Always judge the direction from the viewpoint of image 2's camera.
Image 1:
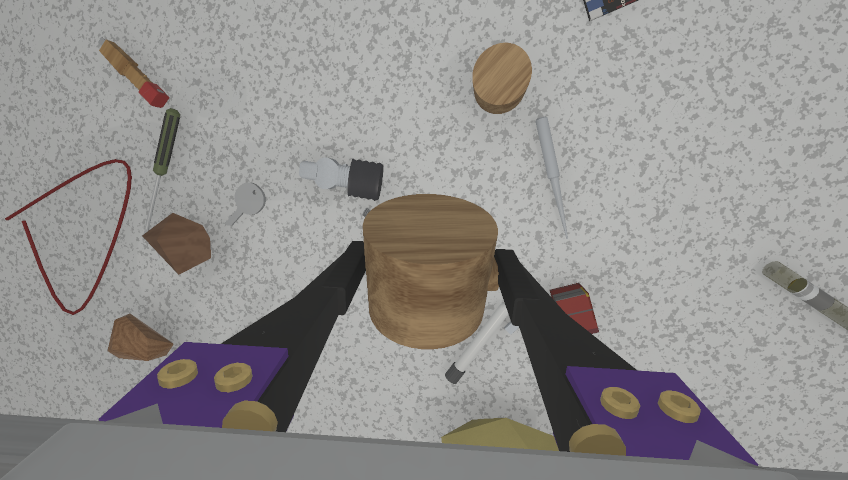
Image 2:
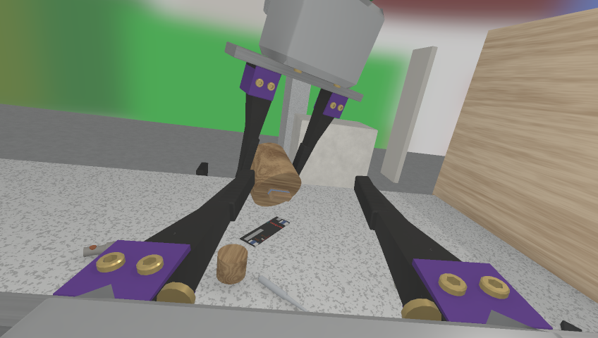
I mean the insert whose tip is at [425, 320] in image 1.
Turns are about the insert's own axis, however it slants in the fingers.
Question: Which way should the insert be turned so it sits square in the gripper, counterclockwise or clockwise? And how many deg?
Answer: counterclockwise, 8°
